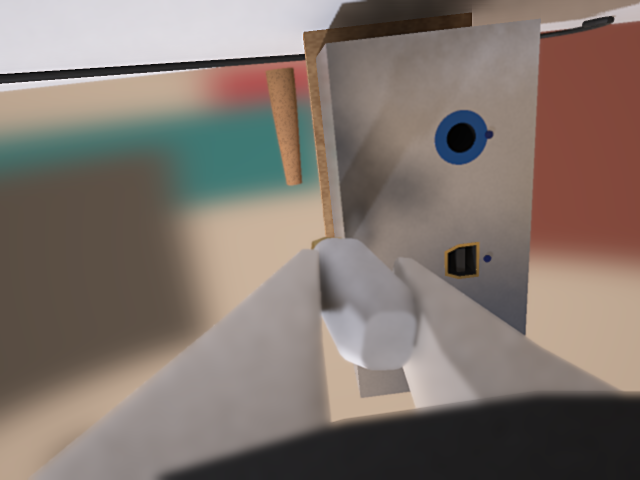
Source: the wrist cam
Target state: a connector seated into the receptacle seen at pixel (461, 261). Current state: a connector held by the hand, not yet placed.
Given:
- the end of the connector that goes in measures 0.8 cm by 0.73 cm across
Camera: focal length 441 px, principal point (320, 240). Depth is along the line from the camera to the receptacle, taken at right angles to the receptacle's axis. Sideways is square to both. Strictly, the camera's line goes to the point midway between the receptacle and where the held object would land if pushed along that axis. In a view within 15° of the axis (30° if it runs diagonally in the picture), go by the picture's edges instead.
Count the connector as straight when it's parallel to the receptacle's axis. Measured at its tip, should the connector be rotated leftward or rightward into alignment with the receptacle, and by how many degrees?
Rightward, 9°
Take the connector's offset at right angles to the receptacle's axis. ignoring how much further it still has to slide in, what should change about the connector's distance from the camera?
make it farther
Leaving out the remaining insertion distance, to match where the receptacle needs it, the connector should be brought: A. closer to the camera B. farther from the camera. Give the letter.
B
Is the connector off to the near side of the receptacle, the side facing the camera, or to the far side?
near
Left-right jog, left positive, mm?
-28.0 mm
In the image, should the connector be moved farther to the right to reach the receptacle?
Yes
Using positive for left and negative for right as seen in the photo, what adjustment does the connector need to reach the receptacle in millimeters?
-28.0 mm
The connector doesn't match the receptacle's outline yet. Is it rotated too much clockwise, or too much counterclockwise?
It's rotated too much clockwise.
